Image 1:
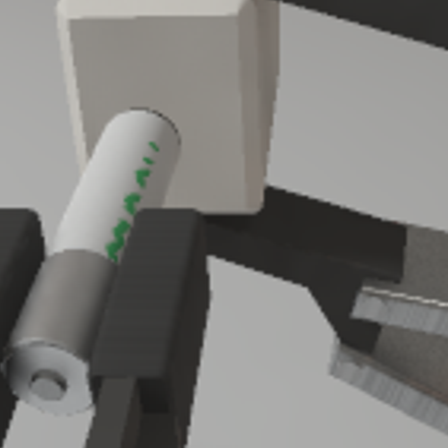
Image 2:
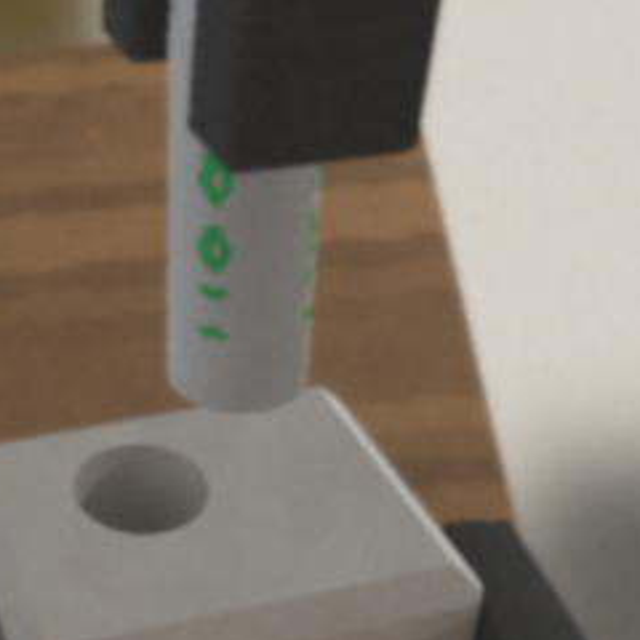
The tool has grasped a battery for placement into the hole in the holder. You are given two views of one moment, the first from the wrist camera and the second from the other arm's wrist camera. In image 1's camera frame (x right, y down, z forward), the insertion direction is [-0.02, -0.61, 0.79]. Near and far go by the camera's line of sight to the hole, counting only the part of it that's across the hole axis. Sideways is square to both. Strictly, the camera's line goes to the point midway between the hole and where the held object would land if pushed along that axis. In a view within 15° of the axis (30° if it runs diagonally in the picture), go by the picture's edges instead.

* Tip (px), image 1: [142, 143]
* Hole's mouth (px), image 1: [142, 142]
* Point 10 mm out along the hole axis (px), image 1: [130, 179]
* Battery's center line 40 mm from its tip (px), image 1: [60, 352]
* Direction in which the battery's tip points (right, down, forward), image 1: [0.02, -0.61, 0.79]
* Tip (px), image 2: [236, 378]
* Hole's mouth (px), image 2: [140, 487]
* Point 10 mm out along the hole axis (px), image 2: [142, 390]
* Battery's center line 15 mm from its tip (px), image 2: [242, 204]
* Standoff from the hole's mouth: 12 mm
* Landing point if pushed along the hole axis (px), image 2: [229, 492]
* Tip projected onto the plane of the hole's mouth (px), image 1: [156, 101]
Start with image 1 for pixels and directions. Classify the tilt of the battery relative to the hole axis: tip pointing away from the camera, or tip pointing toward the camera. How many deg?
Toward, 1°
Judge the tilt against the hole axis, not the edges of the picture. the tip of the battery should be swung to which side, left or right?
left
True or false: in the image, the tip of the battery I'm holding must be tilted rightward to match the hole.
False
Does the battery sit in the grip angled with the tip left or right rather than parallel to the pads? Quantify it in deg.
Right, 2°
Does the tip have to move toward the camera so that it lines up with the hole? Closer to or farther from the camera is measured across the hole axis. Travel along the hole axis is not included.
No
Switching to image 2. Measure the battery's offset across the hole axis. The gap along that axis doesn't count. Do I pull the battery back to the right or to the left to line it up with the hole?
left
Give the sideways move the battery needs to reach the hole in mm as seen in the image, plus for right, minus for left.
-7 mm
